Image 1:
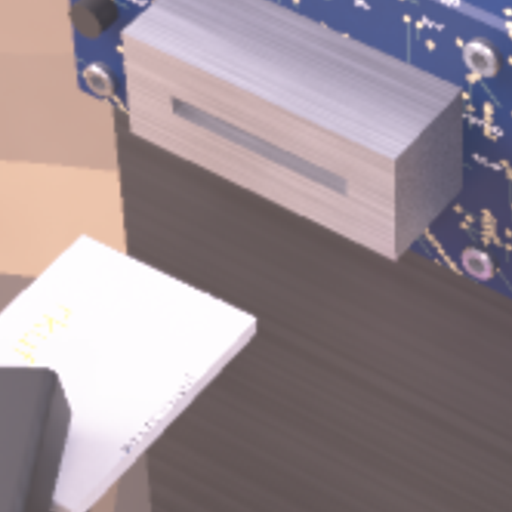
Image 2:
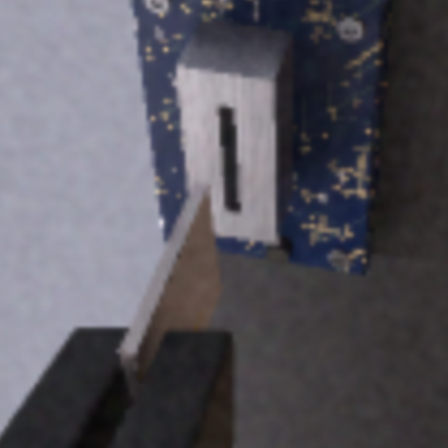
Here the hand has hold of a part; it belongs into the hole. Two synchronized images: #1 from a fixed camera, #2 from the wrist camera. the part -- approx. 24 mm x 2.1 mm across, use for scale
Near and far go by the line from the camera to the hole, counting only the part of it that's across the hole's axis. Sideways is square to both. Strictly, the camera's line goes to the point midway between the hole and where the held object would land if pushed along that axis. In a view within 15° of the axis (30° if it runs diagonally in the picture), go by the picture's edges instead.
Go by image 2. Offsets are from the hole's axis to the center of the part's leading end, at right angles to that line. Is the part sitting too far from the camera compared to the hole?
No
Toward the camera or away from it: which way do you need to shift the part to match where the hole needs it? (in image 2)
Away
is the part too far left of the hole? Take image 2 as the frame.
no
